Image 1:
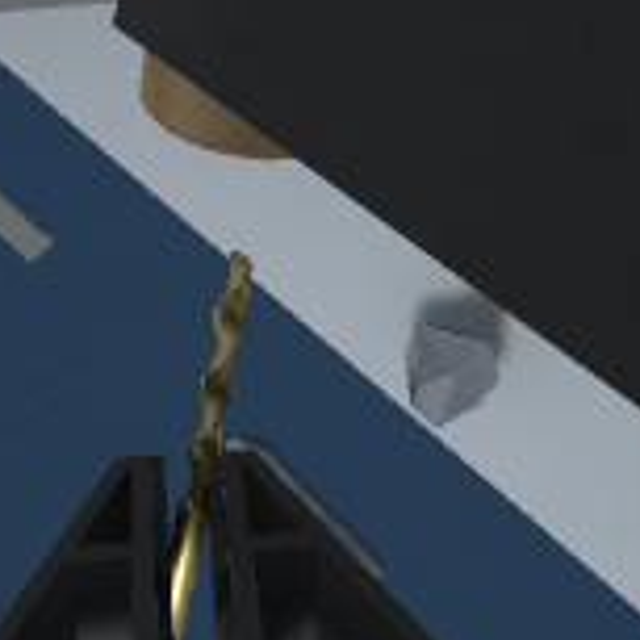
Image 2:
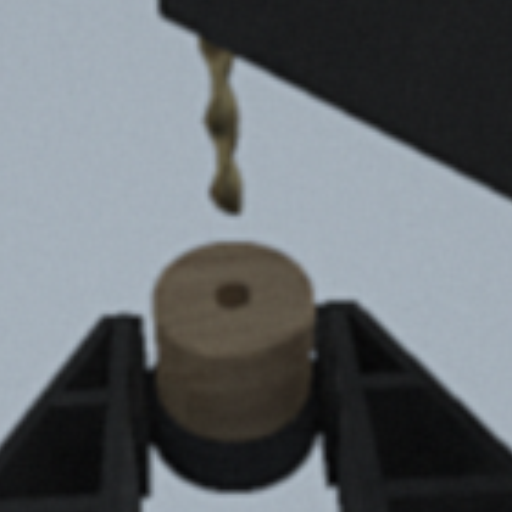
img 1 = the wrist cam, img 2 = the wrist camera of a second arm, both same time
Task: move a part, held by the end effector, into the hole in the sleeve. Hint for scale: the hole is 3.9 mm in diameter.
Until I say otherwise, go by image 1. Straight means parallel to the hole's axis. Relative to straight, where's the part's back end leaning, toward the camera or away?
It's leaning away from the camera.

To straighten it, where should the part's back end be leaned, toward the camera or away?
It should be leaned toward the camera.

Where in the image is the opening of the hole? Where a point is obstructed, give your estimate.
(246, 108)

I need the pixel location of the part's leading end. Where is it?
(241, 260)

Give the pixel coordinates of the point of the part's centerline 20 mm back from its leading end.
(208, 430)

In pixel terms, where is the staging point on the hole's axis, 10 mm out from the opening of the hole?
(227, 217)

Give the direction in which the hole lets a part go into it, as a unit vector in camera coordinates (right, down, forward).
[0.09, -0.69, -0.72]

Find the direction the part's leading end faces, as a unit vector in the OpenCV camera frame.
[0.08, -0.66, -0.74]

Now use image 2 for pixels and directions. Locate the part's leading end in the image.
(227, 208)

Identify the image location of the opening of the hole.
(232, 294)

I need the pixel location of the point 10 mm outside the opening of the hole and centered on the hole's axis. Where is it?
(232, 225)

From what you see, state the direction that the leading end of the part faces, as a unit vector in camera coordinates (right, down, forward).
[0.10, 0.62, 0.78]

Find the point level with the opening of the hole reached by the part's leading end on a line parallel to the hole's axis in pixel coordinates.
(228, 307)

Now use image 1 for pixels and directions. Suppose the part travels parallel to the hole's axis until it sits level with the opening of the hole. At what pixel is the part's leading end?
(270, 109)
